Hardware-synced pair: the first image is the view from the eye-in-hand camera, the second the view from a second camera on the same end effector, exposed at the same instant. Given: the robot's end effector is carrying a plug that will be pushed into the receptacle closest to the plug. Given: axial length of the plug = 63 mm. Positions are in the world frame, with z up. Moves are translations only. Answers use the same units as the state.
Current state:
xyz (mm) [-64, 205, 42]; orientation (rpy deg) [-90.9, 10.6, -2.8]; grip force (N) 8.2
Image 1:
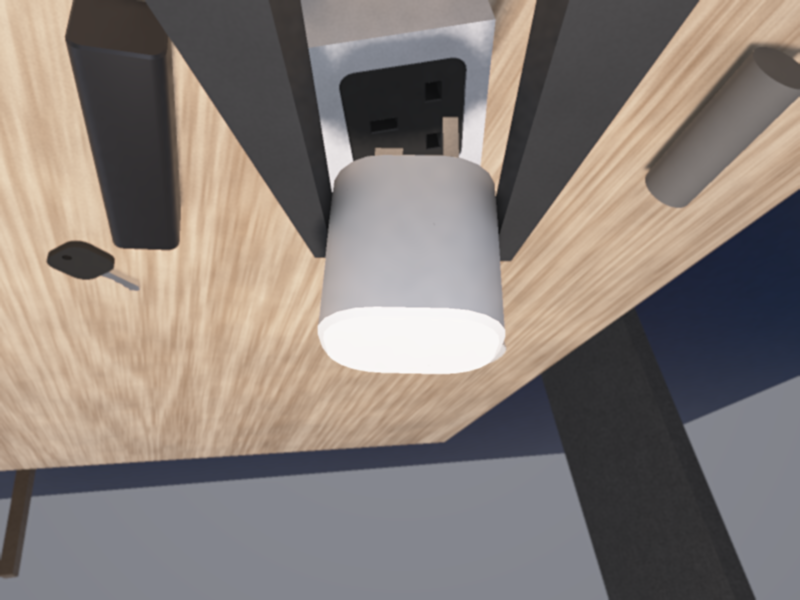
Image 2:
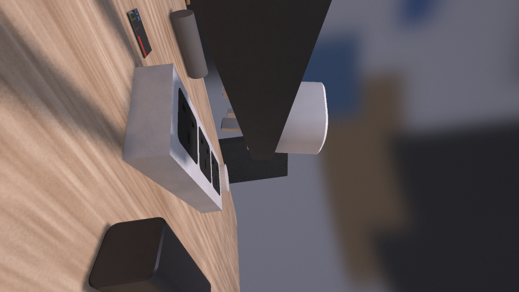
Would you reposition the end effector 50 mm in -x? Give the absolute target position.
[-114, 205, 42]

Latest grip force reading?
8.2 N
